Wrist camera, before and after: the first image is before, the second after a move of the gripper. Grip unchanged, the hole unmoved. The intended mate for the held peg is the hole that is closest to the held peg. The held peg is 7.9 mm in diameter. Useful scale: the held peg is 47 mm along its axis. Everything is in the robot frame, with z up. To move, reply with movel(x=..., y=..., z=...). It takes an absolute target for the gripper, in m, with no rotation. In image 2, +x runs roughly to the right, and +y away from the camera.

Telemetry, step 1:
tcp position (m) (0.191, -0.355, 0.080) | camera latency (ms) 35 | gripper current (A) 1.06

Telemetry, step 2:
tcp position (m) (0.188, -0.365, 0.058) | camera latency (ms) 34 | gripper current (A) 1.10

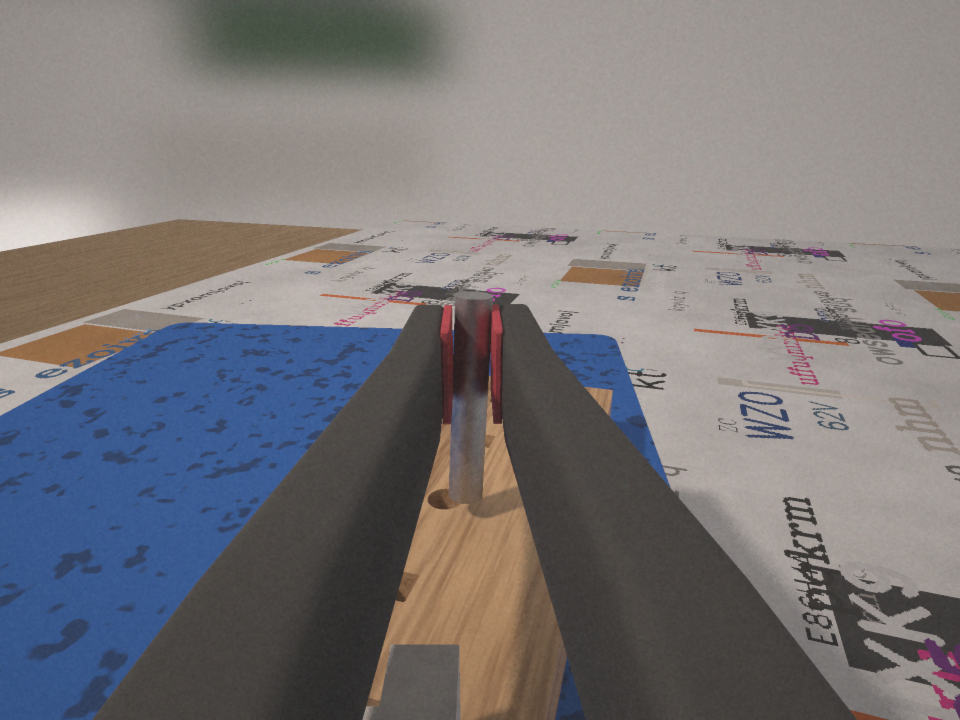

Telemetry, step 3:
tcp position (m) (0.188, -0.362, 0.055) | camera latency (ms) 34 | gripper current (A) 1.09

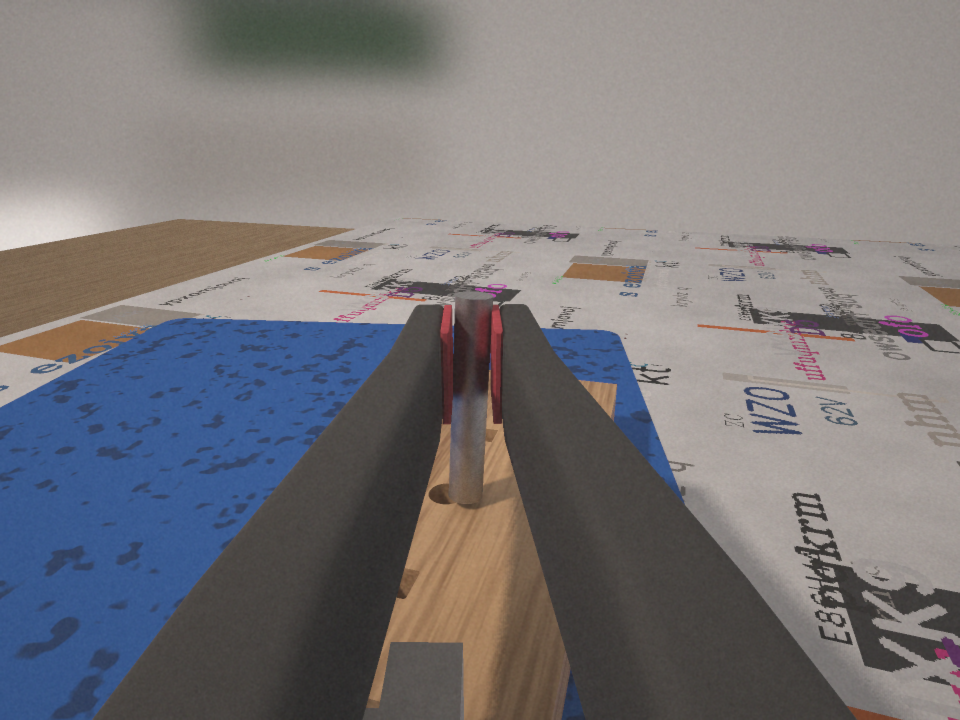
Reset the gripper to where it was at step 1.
movel(x=0.191, y=-0.355, z=0.080)
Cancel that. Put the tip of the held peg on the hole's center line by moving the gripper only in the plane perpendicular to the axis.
movel(x=0.183, y=-0.359, z=0.055)
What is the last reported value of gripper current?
1.09 A
